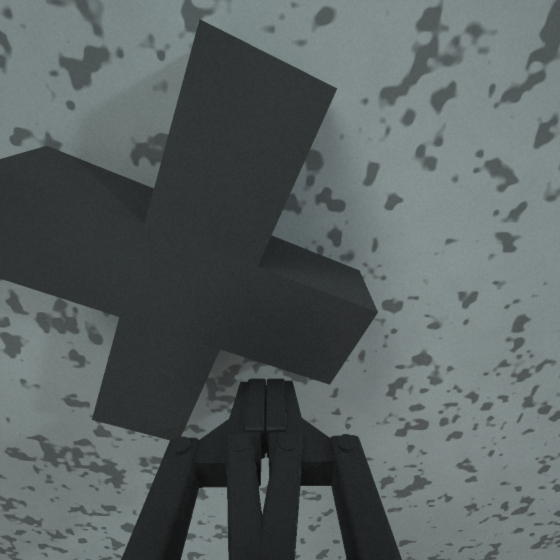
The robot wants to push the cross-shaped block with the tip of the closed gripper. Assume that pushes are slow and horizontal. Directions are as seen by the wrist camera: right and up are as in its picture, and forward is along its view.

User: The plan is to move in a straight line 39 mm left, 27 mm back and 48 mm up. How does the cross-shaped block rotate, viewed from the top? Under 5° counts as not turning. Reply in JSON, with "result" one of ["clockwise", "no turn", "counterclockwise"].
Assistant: {"result": "clockwise"}
